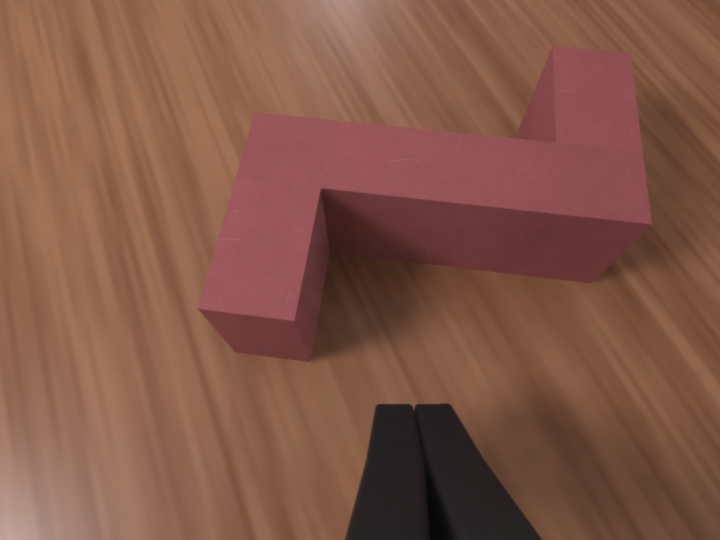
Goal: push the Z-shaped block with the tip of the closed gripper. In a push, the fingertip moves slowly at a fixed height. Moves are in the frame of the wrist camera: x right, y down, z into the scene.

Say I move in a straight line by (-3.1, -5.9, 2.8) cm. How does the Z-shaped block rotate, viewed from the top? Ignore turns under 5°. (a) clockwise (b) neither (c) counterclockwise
a
